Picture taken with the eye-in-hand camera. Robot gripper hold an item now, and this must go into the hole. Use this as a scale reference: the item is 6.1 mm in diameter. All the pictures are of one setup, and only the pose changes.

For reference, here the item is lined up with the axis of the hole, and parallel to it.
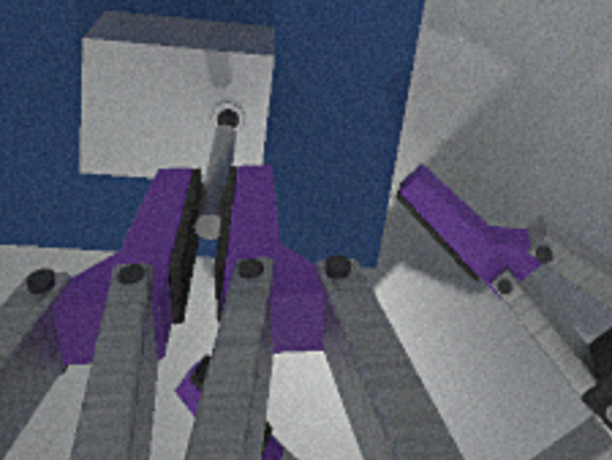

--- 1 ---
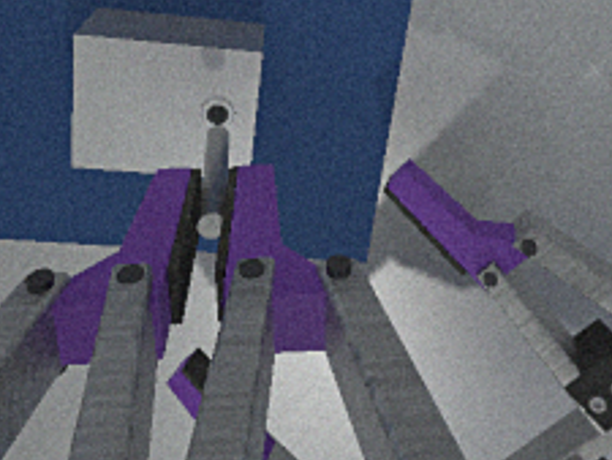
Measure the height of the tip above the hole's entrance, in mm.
12.2 mm

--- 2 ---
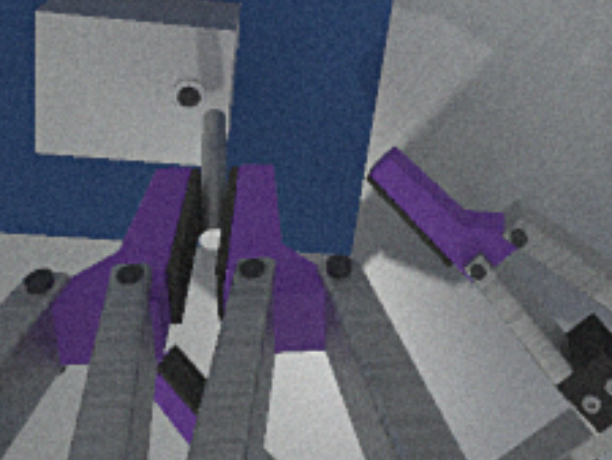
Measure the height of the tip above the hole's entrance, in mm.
5.6 mm

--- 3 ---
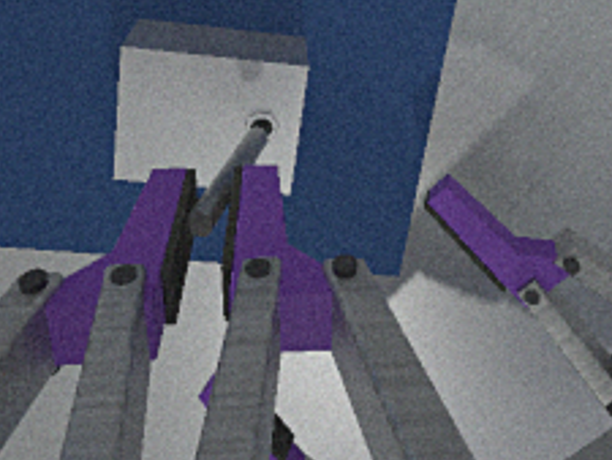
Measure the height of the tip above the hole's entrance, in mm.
10.4 mm
